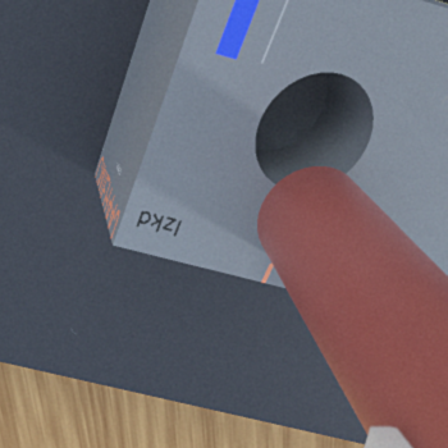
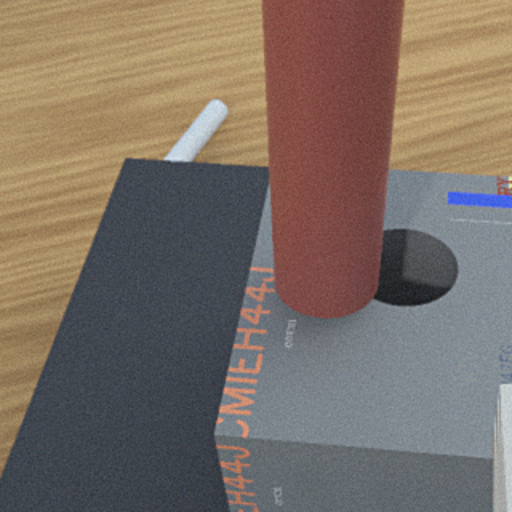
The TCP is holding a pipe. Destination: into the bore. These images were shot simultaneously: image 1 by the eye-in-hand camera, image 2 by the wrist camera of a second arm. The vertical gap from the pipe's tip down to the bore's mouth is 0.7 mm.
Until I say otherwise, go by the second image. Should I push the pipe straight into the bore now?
No. Swing the pipe's rear end 3 degrees toward the camera, pivoting on its tip. Shift the pipe 14.8 mm right and 5.8 mm away from the camera. Then push it straight in.
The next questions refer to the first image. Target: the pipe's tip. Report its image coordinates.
[309, 217]
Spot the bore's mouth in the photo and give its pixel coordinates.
[313, 134]
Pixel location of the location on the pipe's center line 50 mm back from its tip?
[392, 329]
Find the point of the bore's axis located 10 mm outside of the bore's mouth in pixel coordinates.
[330, 149]
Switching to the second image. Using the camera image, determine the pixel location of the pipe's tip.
[326, 281]
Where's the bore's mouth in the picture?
[403, 266]
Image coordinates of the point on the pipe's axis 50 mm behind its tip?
[332, 17]
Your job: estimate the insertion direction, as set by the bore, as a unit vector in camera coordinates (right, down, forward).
[0.00, 0.57, 0.82]
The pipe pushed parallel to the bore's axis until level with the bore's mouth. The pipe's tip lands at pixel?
[326, 283]
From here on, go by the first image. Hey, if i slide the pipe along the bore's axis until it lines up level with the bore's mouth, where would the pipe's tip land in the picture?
[308, 216]
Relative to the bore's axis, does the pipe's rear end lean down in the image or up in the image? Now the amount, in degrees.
Up, 1 degree
